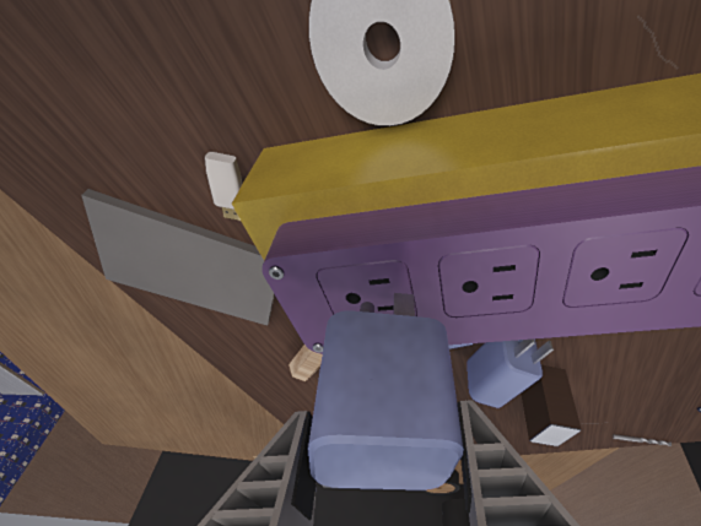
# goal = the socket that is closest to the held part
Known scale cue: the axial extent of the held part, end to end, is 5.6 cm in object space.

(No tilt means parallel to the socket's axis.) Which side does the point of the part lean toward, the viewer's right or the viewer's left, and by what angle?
The viewer's left, 4°
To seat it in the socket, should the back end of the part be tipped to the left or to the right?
left
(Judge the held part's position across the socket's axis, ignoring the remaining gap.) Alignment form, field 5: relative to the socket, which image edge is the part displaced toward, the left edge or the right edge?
Right edge
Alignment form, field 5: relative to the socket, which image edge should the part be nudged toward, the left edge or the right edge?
Left edge
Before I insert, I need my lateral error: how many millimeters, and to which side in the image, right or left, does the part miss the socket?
6 mm, right
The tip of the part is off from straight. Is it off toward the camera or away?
away
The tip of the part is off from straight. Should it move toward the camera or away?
toward
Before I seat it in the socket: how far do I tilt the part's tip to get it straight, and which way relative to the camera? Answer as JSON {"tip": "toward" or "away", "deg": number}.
{"tip": "toward", "deg": 4}
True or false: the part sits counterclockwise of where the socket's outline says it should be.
False.
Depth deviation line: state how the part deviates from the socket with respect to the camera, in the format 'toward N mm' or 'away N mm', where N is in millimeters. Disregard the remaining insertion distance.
toward 4 mm
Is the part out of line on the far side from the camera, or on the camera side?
On the camera side, 4 mm.
